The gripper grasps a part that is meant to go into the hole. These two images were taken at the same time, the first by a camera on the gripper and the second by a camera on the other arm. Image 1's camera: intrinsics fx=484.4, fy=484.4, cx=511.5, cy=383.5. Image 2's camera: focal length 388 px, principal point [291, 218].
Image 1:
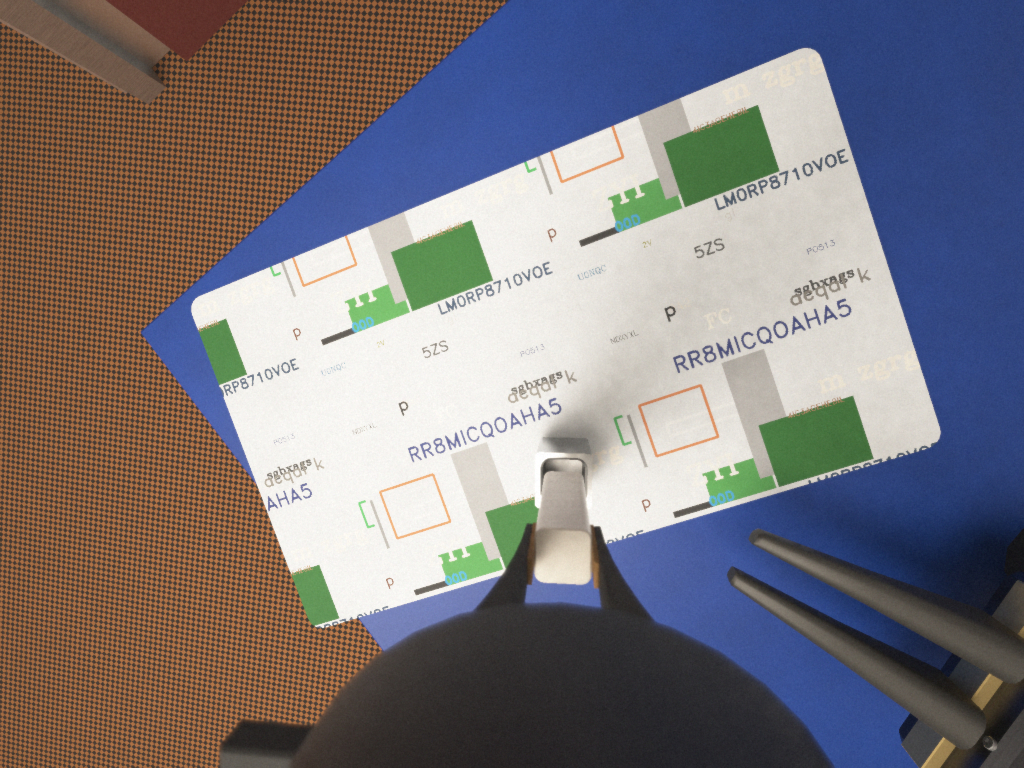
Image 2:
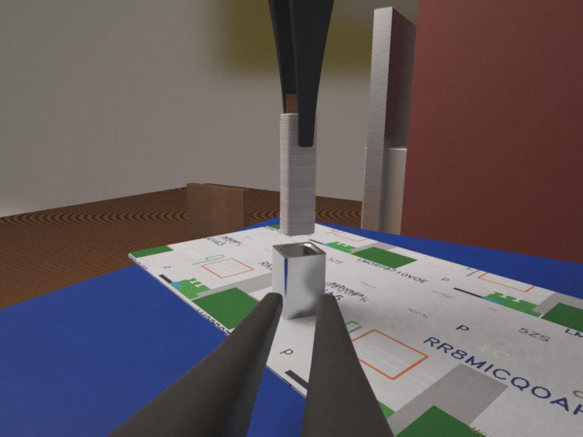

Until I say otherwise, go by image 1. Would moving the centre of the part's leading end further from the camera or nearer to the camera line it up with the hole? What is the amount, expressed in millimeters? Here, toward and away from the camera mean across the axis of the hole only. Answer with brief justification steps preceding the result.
Image 1: tip at [563, 490], hole at [563, 481]
Image 2: tip at [297, 231], hole at [298, 249]
Let g be the gap along the axis, d the offset away from image 1's camera, and s the offset to the right in image 1
s ≈ 0.0 mm
In image 1 it looks 4.4 mm out along the axis: 0.27 g + 0.96 d = 4.4
In image 2 it looks 11.3 mm out along the axis: 0.95 g - 0.11 d - 0.29 s = 11.3
Solving: g = 12.0 mm, d = 1.2 mm
=> 1.2 mm nearer

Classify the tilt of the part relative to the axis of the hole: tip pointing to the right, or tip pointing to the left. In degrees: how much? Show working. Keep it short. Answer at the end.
Tip at [563, 490]
50 mm back along its center line: [563, 531]
If it were straight, that would be at [563, 531]
The difference has a component of 0.0 px to the right
At about 2.75 px/mm, that's 0.0 / 2.75 = 0.0 mm
Its rear end leans asin(0.0 / 50) = 0° that way
=> 0°
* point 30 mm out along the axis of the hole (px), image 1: [563, 500]
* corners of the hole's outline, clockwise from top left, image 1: [542, 459], [585, 460], [584, 502], [542, 501]
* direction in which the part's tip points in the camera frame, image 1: [0.11, -0.08, 0.99]
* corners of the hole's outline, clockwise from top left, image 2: [277, 246], [307, 243], [320, 252], [288, 256]
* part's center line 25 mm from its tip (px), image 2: [297, 192]
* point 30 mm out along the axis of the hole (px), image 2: [299, 203]
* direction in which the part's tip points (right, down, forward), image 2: [-0.01, 0.97, 0.23]
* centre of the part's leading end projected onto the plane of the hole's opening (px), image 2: [296, 249]
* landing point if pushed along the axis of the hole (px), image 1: [563, 483]

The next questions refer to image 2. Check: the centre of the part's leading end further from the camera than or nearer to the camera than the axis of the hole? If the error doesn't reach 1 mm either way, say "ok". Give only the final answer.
ok

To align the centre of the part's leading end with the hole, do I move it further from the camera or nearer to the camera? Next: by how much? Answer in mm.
0.4 mm further
